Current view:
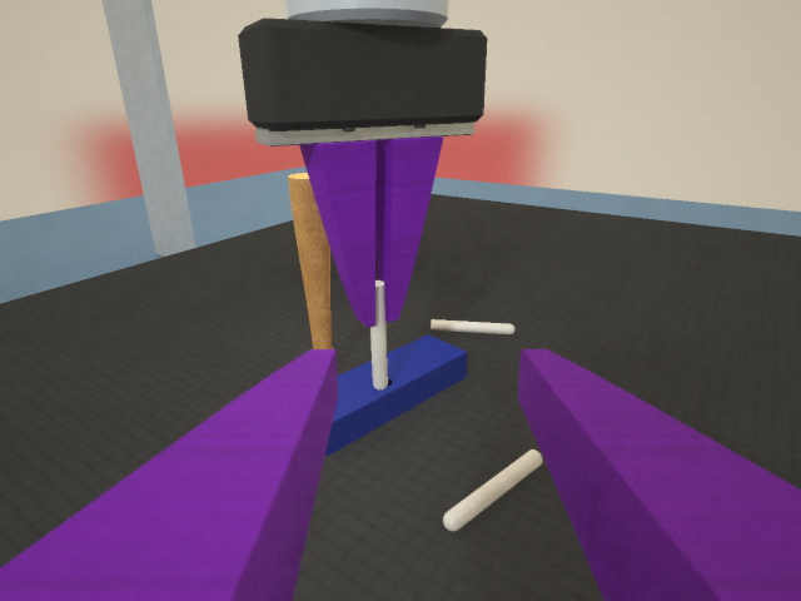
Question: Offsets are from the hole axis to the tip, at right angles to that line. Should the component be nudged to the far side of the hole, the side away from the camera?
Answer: Yes
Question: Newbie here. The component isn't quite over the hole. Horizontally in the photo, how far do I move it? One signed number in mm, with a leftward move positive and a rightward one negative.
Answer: -3 mm
